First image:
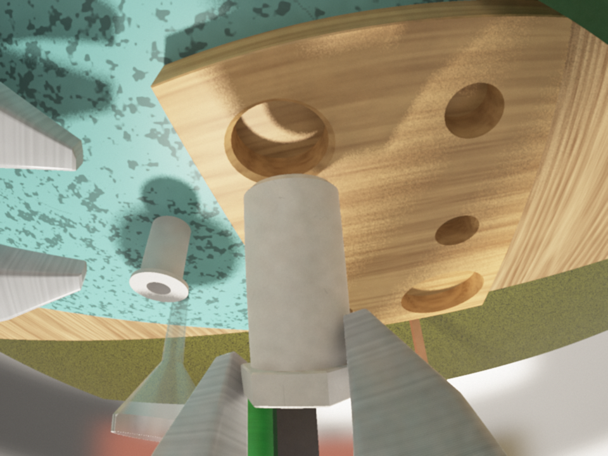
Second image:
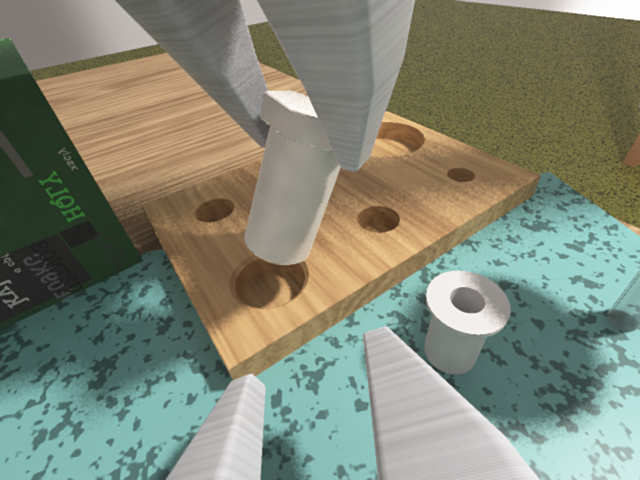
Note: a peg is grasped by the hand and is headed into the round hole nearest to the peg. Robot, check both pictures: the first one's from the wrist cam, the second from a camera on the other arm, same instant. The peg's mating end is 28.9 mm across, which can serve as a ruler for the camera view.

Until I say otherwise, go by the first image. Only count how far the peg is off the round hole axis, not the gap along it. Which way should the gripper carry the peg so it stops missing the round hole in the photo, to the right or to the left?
It should carry it to the left.
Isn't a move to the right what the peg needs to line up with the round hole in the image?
No
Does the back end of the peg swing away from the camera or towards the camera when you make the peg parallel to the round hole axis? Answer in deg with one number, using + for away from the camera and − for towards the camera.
-24.0
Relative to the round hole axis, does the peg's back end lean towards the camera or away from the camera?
Away
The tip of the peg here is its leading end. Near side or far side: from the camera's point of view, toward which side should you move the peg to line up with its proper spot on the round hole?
Near side
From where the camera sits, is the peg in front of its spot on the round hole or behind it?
behind
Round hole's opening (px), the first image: [279, 146]
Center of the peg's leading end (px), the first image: [290, 190]
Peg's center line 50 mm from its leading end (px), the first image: [301, 358]
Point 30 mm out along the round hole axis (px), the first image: [279, 217]
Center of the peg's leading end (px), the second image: [276, 246]
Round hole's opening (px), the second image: [269, 277]
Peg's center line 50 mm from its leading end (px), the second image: [309, 136]
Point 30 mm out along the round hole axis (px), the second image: [256, 226]
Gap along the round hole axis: 13 mm
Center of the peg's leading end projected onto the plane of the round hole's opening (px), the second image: [281, 268]
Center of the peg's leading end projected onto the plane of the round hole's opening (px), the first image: [290, 161]
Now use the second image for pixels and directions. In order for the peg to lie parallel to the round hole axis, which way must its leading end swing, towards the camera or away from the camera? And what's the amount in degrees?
Away, 4.5°
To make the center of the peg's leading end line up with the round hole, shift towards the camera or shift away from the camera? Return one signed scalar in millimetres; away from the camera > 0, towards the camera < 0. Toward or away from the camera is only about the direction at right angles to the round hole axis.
-4
